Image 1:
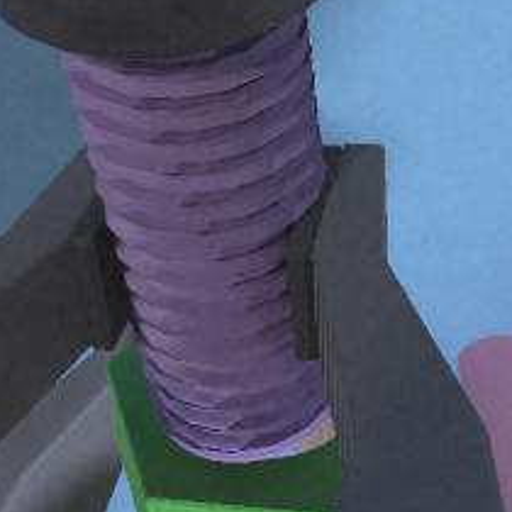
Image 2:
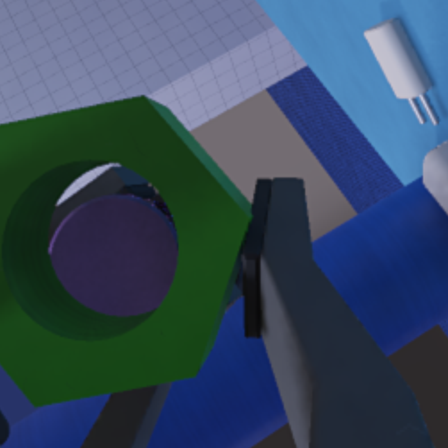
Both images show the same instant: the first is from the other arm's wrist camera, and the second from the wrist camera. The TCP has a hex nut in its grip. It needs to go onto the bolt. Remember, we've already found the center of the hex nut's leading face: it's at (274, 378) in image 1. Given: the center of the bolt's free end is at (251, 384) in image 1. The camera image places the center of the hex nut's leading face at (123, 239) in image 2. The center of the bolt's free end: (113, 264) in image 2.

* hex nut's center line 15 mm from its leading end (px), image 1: (279, 466)
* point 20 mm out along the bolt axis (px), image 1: (272, 498)
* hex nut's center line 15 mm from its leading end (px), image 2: (94, 248)
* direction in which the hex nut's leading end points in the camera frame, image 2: [0.05, 0.07, 1.00]
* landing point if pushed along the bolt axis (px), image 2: (129, 239)
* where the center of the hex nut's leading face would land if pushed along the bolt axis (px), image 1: (271, 356)
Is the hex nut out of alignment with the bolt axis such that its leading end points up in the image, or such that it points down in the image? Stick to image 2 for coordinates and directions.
up
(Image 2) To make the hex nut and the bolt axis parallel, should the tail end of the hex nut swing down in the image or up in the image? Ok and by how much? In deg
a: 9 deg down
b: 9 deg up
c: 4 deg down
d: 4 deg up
d
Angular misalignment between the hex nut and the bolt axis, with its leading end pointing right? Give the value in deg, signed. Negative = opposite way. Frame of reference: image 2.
-1
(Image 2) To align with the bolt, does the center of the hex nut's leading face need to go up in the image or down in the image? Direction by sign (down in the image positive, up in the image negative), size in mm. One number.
3.5
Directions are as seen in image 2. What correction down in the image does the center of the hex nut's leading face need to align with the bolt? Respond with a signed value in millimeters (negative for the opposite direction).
3.5
